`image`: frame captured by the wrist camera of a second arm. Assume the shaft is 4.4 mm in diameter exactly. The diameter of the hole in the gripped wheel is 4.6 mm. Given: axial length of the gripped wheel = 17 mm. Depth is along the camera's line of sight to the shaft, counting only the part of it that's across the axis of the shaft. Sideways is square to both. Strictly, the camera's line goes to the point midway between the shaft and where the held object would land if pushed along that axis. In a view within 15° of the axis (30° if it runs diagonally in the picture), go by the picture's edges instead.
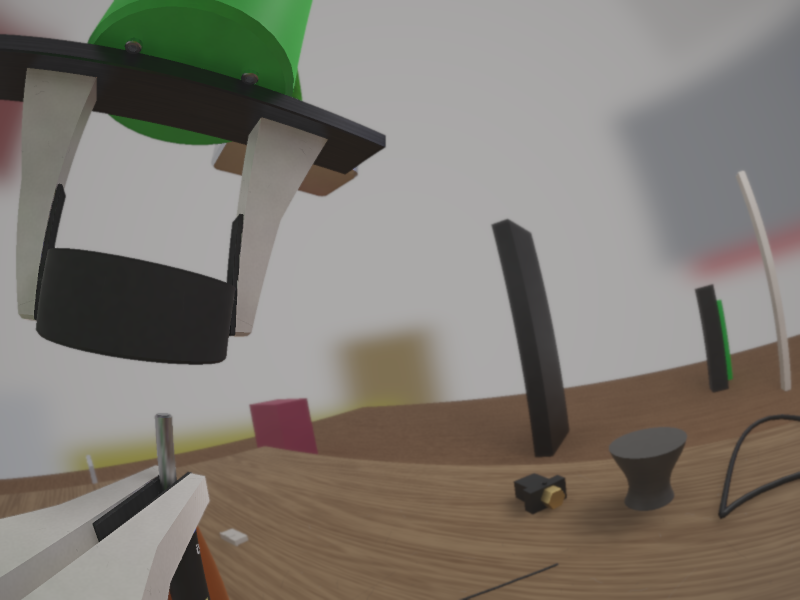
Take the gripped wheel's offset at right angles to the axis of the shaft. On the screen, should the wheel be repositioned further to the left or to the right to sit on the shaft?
It should be repositioned further to the right.
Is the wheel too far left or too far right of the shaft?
left
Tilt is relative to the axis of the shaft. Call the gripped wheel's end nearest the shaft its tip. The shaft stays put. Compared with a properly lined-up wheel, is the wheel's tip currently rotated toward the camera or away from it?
The tip is rotated 5° away from the camera.
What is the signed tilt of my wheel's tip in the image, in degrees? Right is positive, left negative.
-4°
